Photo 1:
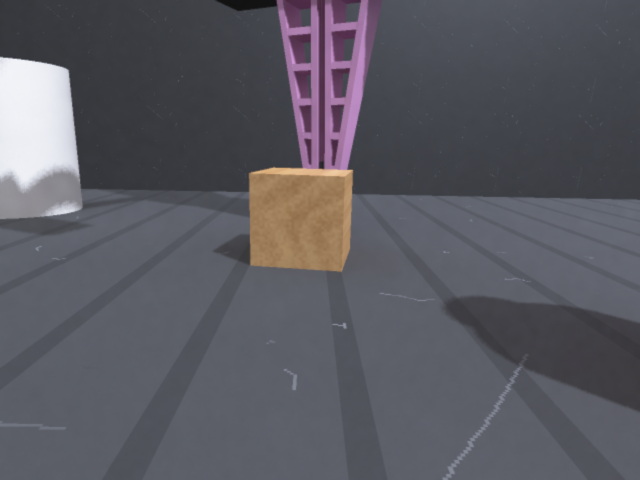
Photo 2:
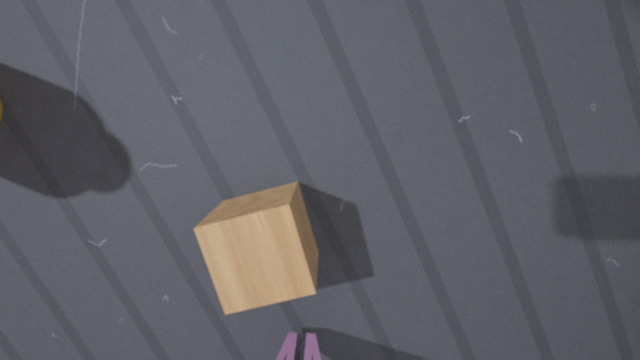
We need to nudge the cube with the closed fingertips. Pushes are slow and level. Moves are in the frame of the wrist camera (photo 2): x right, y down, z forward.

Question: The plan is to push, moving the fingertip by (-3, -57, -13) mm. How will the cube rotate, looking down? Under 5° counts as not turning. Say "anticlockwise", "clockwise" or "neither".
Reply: anticlockwise
